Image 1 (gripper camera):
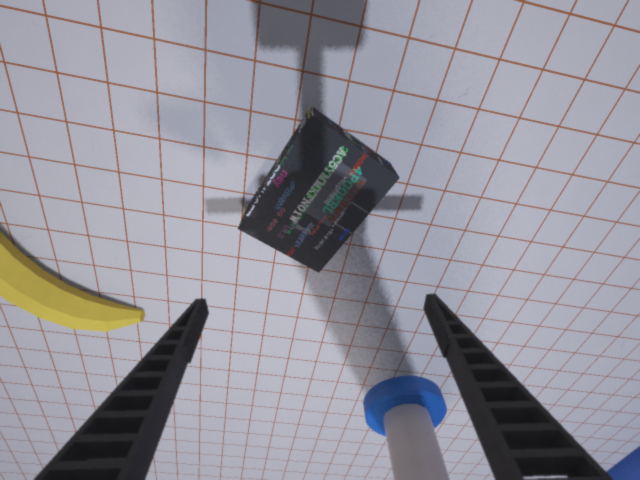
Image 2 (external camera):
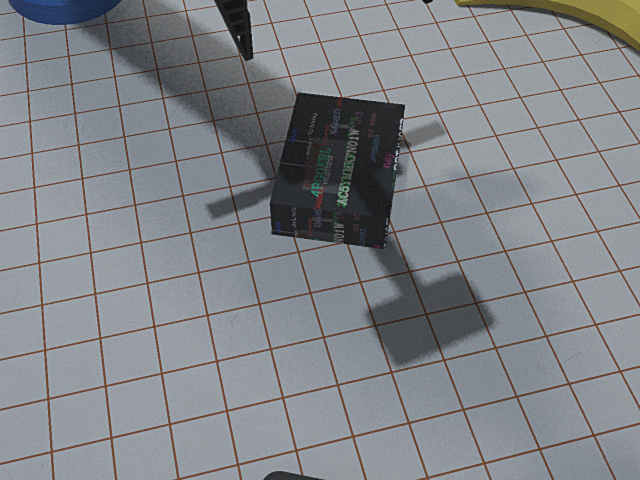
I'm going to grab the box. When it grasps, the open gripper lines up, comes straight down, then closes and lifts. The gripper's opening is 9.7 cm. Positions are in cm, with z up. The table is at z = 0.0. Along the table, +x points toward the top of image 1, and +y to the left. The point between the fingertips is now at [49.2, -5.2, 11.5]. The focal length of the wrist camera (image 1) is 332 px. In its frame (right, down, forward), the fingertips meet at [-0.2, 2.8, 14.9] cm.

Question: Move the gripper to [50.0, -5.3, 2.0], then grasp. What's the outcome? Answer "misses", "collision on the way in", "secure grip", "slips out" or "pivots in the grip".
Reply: secure grip

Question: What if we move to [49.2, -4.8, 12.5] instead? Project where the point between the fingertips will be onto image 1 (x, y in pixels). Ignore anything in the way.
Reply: [307, 320]

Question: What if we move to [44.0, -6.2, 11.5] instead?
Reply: [335, 377]

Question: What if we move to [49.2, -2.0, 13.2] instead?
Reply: [235, 334]

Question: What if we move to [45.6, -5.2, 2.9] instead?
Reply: [315, 260]

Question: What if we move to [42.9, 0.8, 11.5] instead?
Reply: [206, 392]

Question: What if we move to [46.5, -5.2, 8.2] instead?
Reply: [316, 299]

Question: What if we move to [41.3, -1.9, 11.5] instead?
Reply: [258, 408]

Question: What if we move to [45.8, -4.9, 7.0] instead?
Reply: [310, 295]
